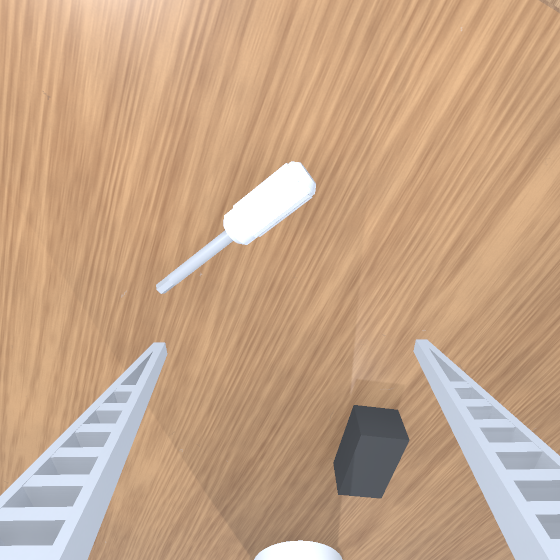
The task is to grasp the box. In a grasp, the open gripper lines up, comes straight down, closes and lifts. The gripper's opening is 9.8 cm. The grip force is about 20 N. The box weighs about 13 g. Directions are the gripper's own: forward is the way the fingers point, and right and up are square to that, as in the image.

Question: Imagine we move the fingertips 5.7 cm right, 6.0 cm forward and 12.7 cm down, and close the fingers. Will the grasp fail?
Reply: No

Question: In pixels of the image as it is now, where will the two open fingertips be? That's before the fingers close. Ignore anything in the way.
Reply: (298, 436) and (436, 434)

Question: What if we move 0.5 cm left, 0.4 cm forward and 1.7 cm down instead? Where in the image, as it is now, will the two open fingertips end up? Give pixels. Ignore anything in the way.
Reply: (163, 373) and (393, 370)
